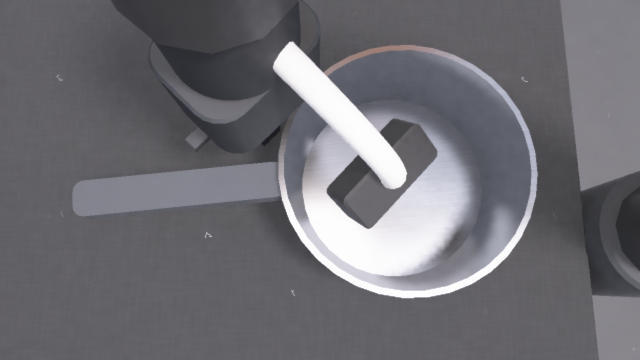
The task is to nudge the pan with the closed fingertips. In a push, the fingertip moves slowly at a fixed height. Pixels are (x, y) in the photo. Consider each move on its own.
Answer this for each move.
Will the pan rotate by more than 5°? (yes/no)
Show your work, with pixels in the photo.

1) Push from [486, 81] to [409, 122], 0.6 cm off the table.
Center of mass: [386, 179]
Looking along the push, its line passes 3.1 cm right of the center of mass.
Pushing on the right turns it counterclockwise.
Answer: yes

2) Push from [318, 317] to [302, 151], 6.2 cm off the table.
Center of mass: [386, 179]
Looking along the push, its line passes 5.6 cm left of the center of mass.
Pushing on the left turns it clockwise.
Answer: yes

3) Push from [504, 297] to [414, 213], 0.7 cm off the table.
Center of mass: [386, 179]
The line of the push goes through the center of mass.
That leaves almost no lever to turn it.
Answer: no

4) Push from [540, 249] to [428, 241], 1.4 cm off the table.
Center of mass: [386, 179]
Looking along the push, its line passes 3.9 cm left of the center of mass.
Pushing on the left turns it clockwise.
Answer: yes

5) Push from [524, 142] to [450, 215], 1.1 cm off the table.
Center of mass: [386, 179]
Looking along the push, its line passes 4.9 cm left of the center of mass.
Pushing on the left turns it clockwise.
Answer: yes
